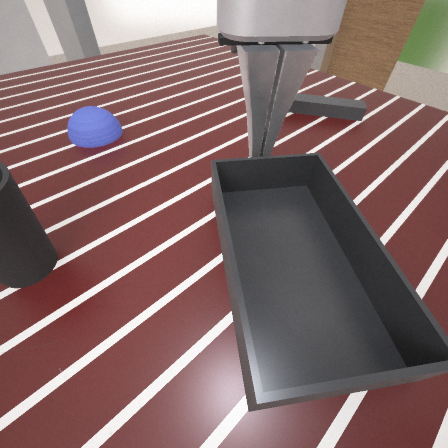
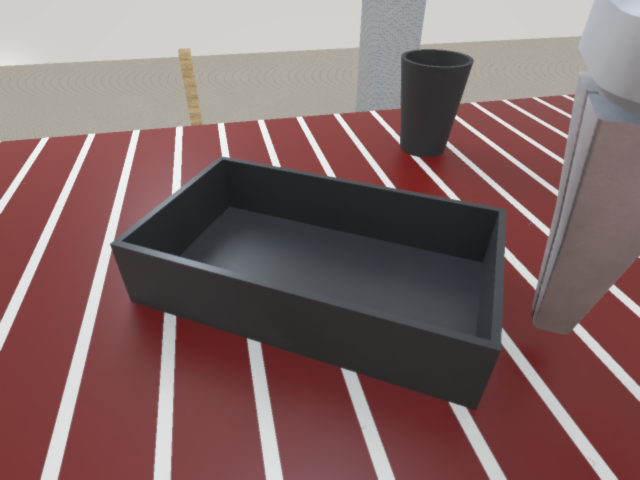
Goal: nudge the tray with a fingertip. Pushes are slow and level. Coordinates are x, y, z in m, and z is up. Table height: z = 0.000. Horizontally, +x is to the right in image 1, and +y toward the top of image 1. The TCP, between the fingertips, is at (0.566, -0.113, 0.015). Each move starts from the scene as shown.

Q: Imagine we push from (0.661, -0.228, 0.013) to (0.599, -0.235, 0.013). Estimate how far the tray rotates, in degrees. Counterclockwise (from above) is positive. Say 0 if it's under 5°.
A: 0

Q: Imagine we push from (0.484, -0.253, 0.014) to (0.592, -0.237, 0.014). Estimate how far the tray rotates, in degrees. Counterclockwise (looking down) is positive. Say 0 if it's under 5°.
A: 0

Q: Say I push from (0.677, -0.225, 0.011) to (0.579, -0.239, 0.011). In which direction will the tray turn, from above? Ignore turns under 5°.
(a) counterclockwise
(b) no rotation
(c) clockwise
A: b

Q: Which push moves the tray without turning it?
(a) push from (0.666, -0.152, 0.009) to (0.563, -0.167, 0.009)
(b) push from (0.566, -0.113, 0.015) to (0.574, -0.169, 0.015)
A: (b)

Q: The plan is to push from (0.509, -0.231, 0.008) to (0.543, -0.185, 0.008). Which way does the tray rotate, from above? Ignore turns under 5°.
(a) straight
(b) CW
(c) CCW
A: b

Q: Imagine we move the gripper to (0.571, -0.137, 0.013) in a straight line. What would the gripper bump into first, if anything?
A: The tray

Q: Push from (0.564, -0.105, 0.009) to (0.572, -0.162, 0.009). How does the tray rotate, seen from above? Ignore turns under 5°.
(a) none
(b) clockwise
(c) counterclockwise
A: a
